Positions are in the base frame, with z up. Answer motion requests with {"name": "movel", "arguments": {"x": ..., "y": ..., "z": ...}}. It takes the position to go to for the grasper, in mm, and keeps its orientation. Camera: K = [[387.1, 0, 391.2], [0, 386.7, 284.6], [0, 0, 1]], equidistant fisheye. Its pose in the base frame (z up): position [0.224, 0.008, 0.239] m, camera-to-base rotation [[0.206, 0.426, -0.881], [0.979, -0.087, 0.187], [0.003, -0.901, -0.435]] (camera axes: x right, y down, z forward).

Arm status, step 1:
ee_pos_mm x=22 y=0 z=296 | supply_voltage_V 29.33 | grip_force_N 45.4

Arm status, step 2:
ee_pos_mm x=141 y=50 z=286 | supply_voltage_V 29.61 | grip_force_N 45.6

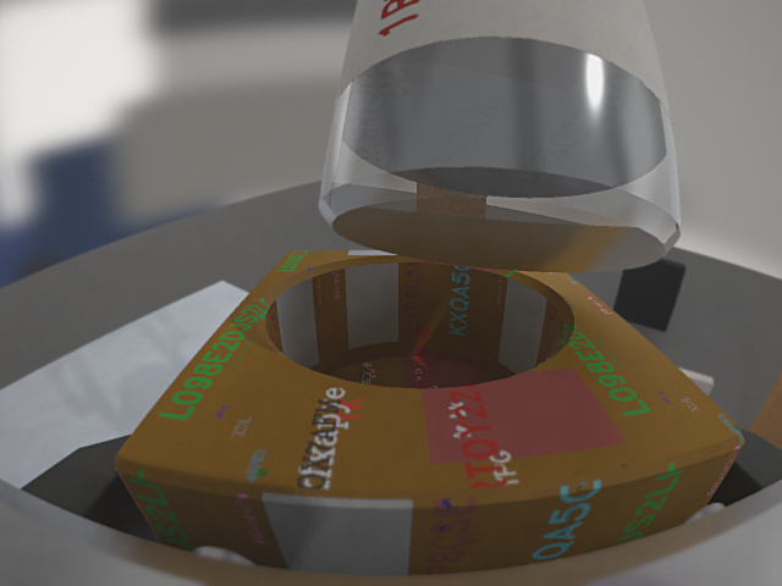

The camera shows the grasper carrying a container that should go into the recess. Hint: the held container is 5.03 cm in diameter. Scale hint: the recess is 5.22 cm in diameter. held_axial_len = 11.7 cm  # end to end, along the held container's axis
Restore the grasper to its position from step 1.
{"name": "movel", "arguments": {"x": 22, "y": 0, "z": 296}}
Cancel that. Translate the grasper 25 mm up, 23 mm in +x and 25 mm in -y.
{"name": "movel", "arguments": {"x": 164, "y": 25, "z": 311}}
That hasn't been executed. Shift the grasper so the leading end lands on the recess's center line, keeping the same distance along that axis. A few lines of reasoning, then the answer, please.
Now at x=141 y=50 z=286
Move by x=-13 y=-8 z=-1
x: 141 - 13 = 128
y: 50 - 8 = 42
z: 286 - 1 = 285
Final answer: {"name": "movel", "arguments": {"x": 128, "y": 42, "z": 285}}
